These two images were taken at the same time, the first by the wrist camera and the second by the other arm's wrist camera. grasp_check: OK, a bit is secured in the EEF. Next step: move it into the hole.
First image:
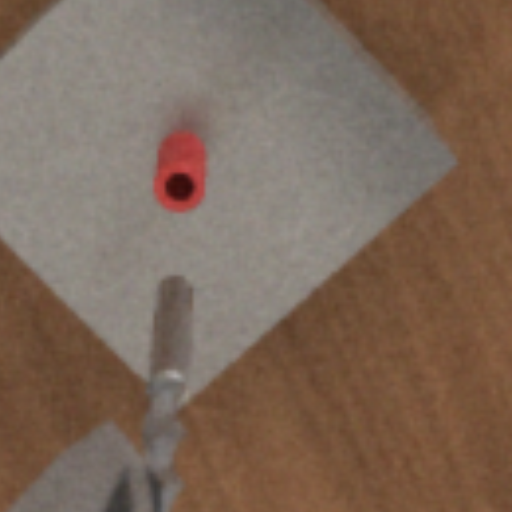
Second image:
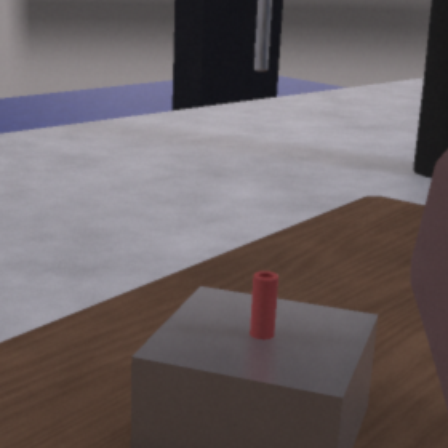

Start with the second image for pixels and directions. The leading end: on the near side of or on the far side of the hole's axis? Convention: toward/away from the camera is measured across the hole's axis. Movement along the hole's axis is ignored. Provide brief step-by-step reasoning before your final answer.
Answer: The second image: leading end at [260, 70], hole at [266, 275]
The first image: leading end at [174, 290], hole at [179, 187]
Let g be the gap along the axis, d the offset away from the second image's camera, and s the offset to the right in the second image
s ≈ -5.6 mm
In the second image it looks 60.9 mm out along the axis: 0.94 g + 0.35 d = 60.9
In the first image it looks 0.4 mm across the axis (right is positive): 0.89 d - 0.46 s = 0.4
Solving: g = 65.7 mm, d = -2.4 mm
=> near side
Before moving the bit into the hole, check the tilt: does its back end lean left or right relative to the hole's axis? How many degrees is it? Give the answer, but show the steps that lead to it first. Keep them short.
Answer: Leading end at [260, 70]
10 mm back along its center line: [262, 36]
If it were straight, that would be at [262, 36]
The difference has a component of 0.0 px left
At about 3.41 px/mm, that's 0.0 / 3.41 = 0.0 mm
Its back end leans asin(0.0 / 10) = 0° that way
=> 0°
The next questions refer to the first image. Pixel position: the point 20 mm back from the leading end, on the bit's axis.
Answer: [170, 356]
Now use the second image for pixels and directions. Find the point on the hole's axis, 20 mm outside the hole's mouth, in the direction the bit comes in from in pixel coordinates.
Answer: [269, 216]
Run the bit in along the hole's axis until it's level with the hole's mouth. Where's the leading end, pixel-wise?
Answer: [248, 276]
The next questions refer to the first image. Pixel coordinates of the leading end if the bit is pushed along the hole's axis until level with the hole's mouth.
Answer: [184, 150]
